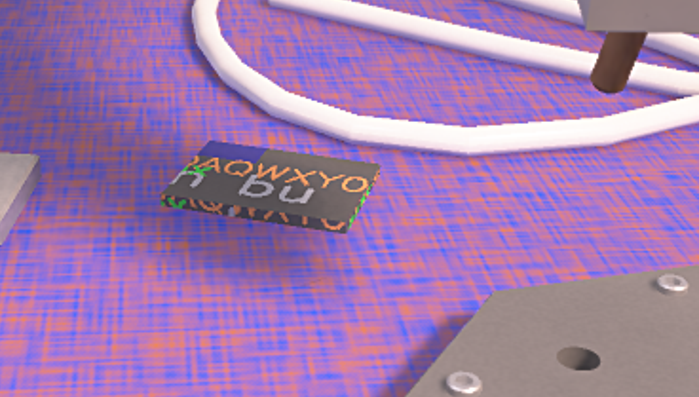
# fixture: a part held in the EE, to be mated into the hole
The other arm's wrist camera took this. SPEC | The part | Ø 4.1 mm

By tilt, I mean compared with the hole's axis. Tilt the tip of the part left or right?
Right

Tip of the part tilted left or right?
Left

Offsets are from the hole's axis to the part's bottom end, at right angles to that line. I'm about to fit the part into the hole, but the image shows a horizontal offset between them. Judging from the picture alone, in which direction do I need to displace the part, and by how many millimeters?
Right, 1.7 mm.

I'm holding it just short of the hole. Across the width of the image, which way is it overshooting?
To the left.

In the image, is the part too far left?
Yes

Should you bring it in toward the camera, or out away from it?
In toward the camera
